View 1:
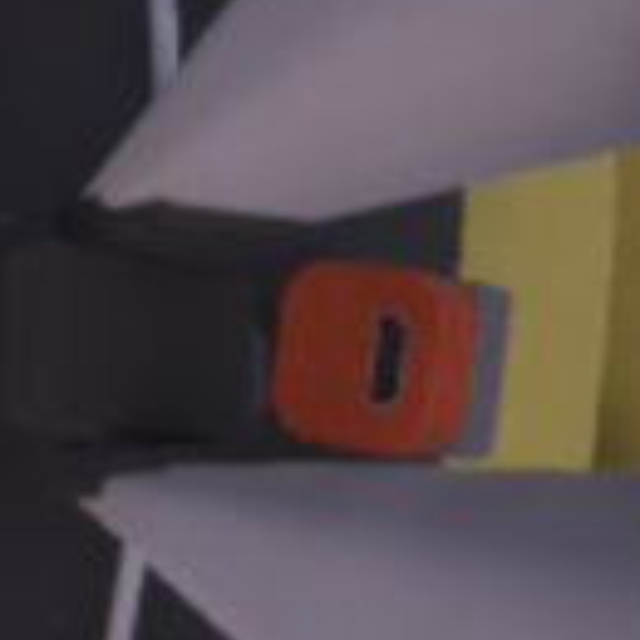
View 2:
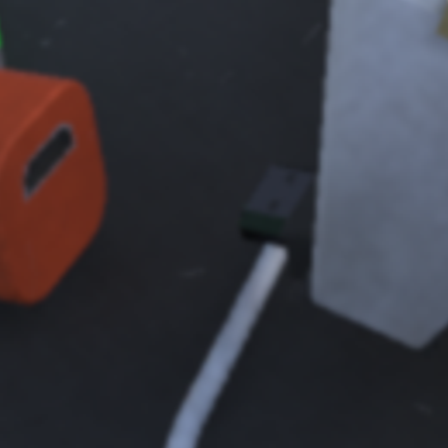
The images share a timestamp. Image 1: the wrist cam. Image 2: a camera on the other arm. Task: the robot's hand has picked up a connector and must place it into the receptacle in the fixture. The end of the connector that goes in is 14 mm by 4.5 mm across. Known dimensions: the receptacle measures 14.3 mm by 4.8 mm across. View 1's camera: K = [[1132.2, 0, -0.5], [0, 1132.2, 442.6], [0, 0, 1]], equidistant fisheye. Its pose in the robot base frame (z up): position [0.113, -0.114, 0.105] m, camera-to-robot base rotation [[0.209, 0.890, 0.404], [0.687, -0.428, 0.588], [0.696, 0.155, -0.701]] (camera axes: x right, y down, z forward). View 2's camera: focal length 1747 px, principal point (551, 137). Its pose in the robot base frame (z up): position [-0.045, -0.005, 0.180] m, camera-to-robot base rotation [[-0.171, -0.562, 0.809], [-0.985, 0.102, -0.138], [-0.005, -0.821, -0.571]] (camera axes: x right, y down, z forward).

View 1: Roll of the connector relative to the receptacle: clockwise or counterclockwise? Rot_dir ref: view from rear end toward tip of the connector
counterclockwise
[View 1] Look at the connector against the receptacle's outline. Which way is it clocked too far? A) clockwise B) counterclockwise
B
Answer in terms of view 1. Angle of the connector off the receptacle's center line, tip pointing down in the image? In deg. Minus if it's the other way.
3
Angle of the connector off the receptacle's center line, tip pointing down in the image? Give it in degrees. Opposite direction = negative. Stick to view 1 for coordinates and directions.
3
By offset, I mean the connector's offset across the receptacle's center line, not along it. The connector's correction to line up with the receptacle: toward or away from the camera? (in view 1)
Toward
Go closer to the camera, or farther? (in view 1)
Closer.
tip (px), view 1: (255, 373)
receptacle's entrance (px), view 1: (388, 360)
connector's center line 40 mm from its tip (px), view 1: (61, 336)
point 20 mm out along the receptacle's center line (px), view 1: (329, 351)
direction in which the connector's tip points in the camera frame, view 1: [0.70, 0.05, 0.71]
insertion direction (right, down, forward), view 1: [0.71, 0.00, 0.70]
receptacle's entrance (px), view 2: (47, 157)
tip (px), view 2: (259, 196)
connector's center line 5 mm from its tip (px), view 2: (288, 203)
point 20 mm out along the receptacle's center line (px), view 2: (167, 177)
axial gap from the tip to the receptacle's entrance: 33 mm
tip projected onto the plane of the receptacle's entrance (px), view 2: (66, 163)
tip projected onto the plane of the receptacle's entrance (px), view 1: (362, 383)
